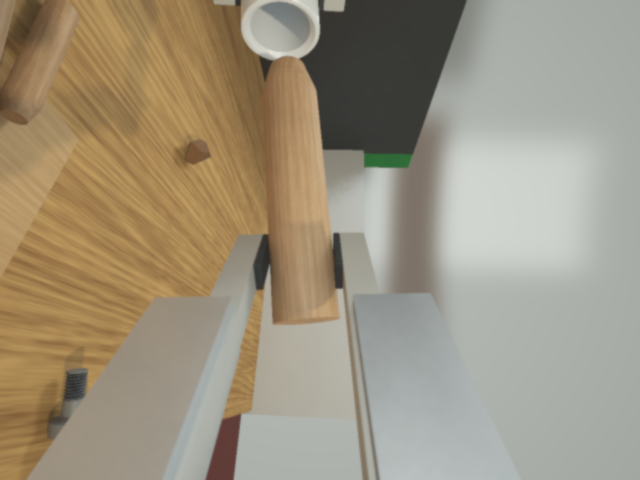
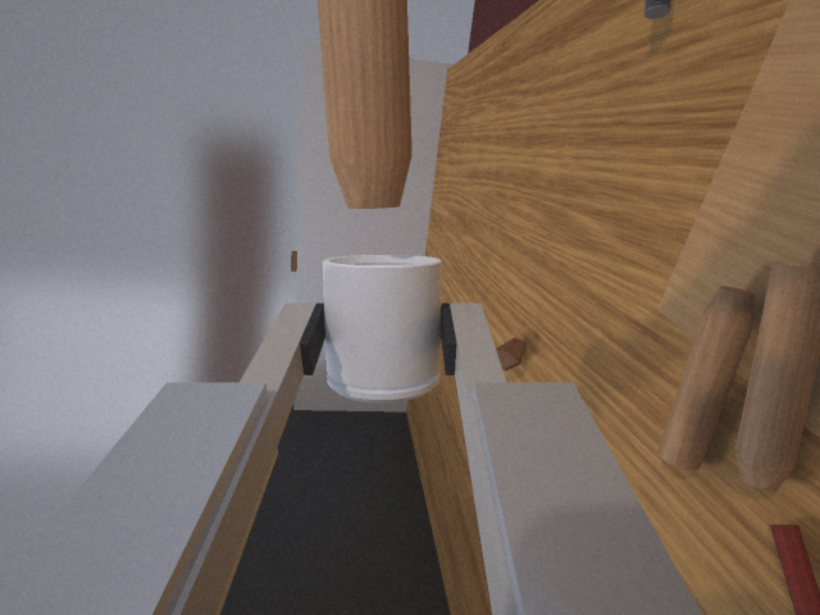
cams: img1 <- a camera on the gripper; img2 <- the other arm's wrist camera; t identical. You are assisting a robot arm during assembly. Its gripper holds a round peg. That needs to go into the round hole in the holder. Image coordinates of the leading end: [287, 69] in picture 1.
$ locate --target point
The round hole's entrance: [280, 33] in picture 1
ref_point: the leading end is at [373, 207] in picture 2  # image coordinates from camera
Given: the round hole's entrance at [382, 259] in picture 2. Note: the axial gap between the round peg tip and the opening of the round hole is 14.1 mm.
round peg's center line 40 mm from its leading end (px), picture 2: [365, 46]
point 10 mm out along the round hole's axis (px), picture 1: [281, 53]
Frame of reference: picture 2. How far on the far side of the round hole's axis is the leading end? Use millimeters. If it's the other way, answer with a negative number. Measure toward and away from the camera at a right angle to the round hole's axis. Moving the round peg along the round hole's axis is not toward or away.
+4.7
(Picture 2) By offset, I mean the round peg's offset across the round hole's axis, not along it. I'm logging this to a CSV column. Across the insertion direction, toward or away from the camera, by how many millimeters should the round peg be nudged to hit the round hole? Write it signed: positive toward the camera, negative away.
4.7
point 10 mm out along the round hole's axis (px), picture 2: [382, 222]
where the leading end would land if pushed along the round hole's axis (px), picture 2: [374, 258]
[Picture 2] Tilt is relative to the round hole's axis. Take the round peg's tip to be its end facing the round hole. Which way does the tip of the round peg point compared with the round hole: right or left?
Right
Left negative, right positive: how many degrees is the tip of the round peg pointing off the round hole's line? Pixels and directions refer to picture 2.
2°
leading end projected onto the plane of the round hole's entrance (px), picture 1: [286, 41]
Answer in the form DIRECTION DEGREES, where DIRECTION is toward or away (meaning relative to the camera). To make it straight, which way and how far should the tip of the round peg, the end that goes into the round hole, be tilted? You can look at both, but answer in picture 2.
toward 4
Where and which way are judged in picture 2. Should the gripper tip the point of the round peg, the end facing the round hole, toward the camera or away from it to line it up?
Toward the camera
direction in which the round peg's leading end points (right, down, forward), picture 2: [0.03, 0.96, 0.26]
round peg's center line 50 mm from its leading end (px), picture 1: [295, 175]
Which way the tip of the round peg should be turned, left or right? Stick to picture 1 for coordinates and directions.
It should be turned to the right.
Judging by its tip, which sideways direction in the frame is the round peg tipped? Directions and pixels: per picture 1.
Left
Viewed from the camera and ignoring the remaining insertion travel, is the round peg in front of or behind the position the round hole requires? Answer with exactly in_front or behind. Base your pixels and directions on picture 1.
behind
